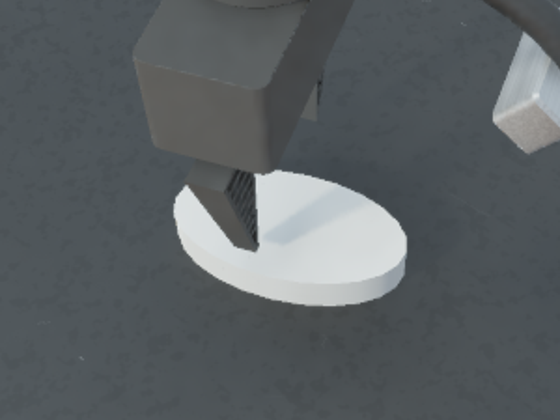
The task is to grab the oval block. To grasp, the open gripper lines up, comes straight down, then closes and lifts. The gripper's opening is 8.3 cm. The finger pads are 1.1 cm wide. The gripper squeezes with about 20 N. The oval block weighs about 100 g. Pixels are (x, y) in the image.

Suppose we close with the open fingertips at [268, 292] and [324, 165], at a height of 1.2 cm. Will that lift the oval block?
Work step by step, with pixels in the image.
Way in: clear.
The fingers overlap it by 0.7 cm from their tips.
Width at the pads: 6.3 cm
Once gripped, the pads press on it head-on.
Weight: about 100 g
Center of mass: [289, 236], 0.2 cm horizontally from the middle of where it's gripped
The pads can hold that.
Answer: Yes.
